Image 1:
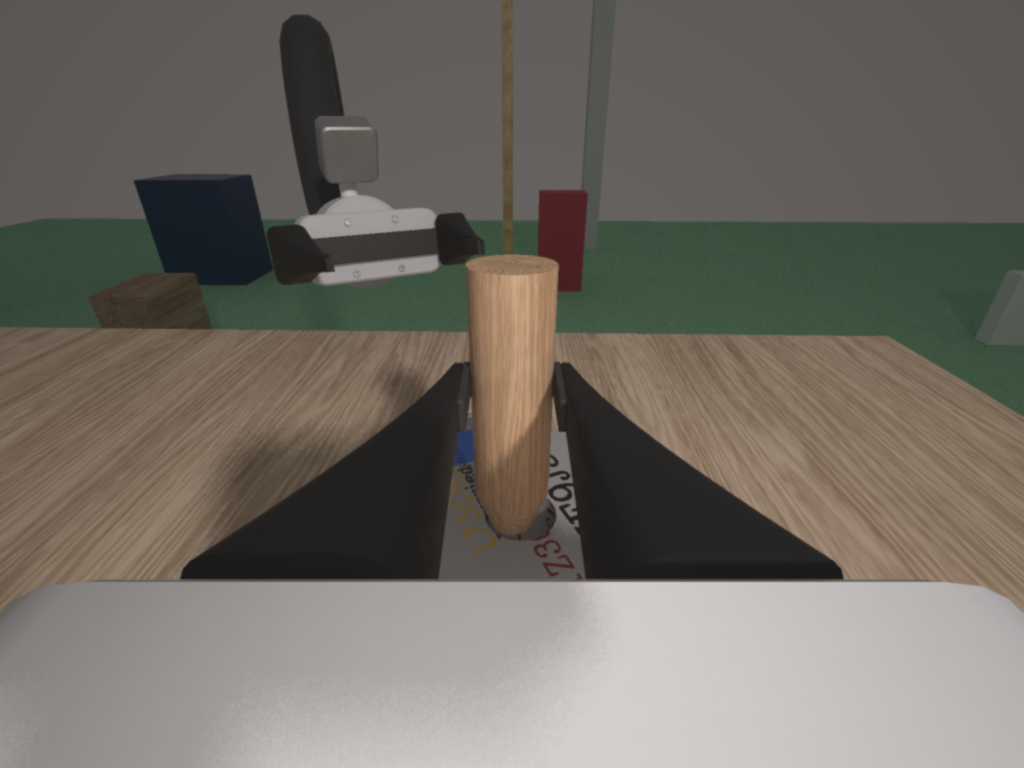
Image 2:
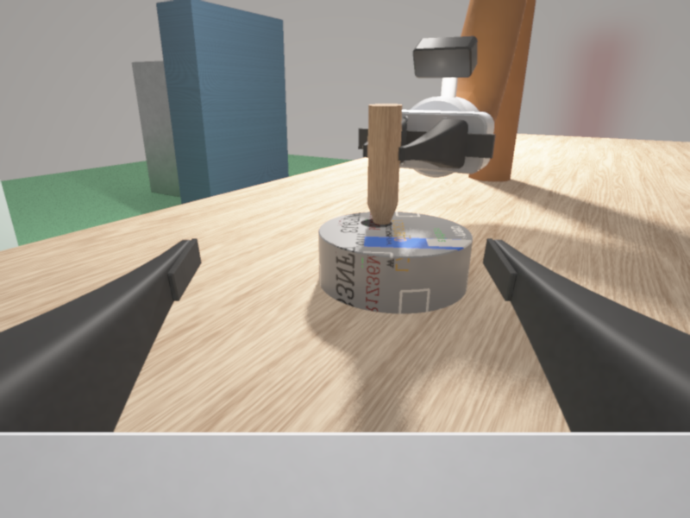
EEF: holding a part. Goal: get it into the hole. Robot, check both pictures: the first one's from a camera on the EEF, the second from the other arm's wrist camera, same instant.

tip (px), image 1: (511, 521)
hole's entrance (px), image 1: (520, 513)
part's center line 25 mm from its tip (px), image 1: (511, 455)
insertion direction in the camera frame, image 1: [0.00, 0.88, 0.47]
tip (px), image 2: (382, 221)
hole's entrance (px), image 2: (376, 223)
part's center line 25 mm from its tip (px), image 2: (383, 188)
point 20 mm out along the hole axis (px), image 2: (377, 196)
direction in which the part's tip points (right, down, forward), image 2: [0.01, 0.92, 0.38]
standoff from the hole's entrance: 0.000 m
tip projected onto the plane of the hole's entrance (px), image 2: (382, 222)
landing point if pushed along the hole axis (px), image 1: (511, 522)

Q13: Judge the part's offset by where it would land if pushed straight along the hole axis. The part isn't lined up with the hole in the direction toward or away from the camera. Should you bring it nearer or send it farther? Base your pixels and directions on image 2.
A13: Nearer

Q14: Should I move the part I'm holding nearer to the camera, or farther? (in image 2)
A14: I should move it nearer.

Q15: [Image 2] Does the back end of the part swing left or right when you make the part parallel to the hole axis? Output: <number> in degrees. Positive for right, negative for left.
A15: +1

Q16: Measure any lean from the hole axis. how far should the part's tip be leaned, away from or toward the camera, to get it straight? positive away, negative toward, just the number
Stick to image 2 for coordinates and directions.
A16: -2°

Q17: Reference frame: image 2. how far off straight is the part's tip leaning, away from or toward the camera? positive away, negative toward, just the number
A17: +2°

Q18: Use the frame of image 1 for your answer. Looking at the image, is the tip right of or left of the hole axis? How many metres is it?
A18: left, 0.003 m

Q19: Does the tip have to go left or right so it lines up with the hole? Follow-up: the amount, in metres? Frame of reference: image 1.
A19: right, 0.003 m
